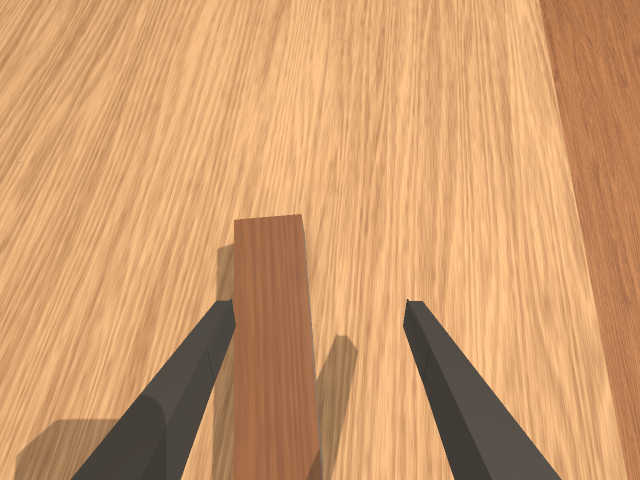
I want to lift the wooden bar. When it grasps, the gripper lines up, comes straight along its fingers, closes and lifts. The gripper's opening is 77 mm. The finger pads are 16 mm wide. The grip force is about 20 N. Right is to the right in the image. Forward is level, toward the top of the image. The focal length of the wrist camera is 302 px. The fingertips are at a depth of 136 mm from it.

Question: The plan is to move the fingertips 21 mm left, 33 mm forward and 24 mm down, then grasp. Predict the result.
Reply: It's held firmly, and lifts cleanly.

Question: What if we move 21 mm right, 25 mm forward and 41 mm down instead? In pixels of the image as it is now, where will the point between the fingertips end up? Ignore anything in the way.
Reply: [355, 277]

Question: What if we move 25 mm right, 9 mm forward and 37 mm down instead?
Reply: [363, 304]
